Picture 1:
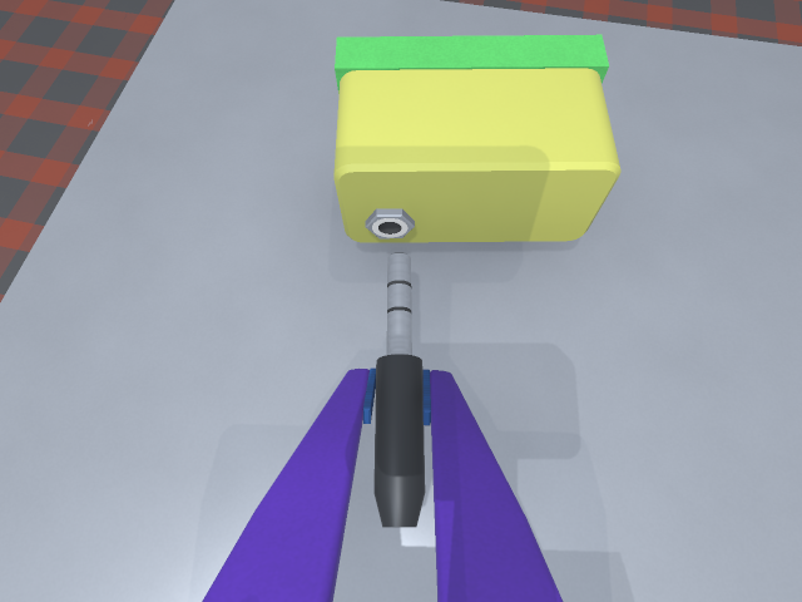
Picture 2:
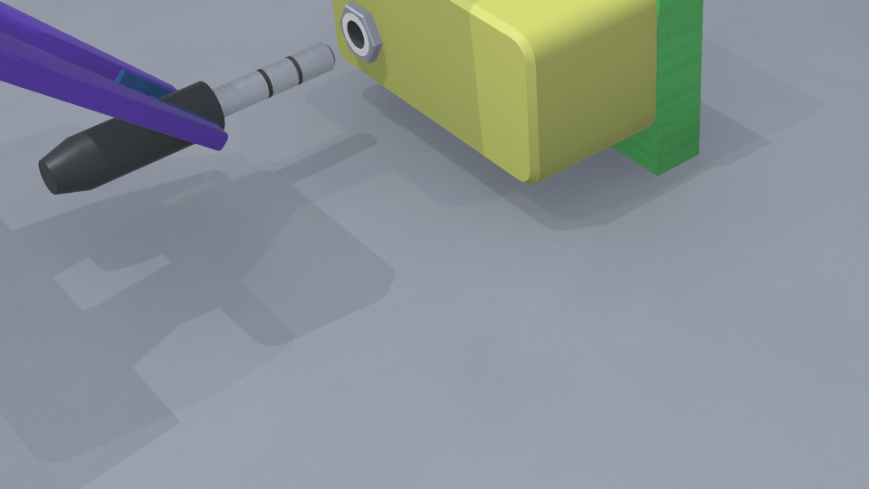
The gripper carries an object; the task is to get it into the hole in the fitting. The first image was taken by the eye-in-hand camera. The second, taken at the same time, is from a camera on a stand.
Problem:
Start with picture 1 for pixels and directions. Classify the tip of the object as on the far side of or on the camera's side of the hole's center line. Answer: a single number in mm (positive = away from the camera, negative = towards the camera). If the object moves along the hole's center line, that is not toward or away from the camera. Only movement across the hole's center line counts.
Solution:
0.3
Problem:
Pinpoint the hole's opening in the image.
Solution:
[389, 228]
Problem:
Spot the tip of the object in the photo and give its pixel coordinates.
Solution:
[399, 255]
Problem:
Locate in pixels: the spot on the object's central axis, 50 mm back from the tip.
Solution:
[399, 444]
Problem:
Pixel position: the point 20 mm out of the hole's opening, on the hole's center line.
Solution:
[389, 292]
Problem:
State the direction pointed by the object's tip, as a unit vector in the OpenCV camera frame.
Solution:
[-0.01, -0.91, 0.42]
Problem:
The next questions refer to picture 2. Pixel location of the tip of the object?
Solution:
[329, 54]
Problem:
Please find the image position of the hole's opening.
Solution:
[355, 34]
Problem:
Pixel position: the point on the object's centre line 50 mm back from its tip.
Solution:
[125, 143]
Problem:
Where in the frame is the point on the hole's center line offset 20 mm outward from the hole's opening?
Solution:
[278, 67]
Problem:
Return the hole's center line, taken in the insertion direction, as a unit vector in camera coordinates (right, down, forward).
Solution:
[0.80, -0.41, 0.44]
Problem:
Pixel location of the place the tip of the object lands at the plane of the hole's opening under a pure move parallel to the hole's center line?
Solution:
[362, 40]
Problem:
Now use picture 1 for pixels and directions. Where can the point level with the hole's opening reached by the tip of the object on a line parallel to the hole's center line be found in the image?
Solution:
[399, 228]
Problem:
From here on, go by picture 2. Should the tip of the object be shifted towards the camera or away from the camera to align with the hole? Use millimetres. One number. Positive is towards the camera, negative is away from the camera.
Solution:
-1.9
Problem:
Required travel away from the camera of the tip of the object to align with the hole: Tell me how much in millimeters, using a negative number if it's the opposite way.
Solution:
1.9
